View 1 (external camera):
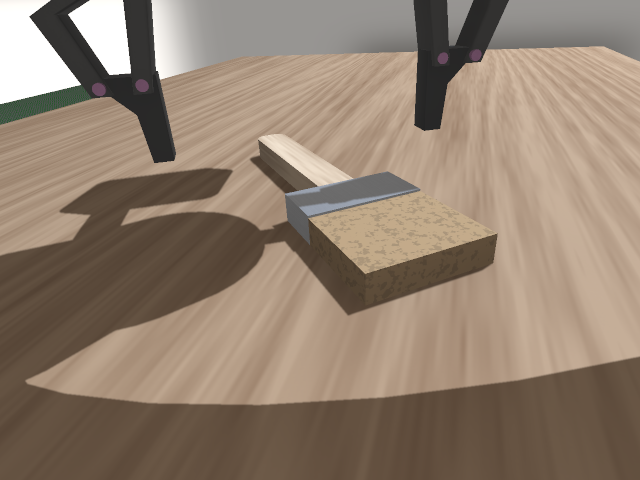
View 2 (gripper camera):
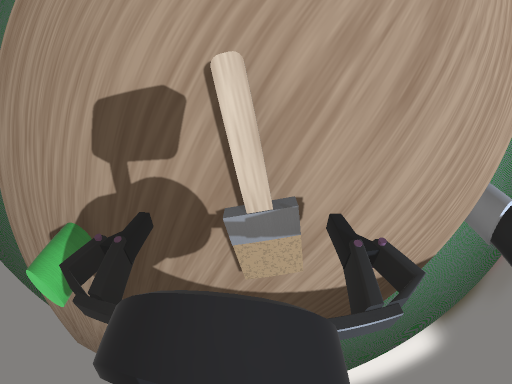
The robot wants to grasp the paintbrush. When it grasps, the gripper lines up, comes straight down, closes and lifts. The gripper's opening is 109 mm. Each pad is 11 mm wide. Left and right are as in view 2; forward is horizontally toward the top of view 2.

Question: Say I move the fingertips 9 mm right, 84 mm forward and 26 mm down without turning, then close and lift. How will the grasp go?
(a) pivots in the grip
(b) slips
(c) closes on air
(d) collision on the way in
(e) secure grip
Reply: e

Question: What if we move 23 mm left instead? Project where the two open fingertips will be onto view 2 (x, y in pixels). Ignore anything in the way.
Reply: [123, 218] and [290, 222]

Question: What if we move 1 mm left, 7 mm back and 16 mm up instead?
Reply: [143, 245] and [331, 248]

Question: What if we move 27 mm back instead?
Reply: [162, 251] and [319, 253]
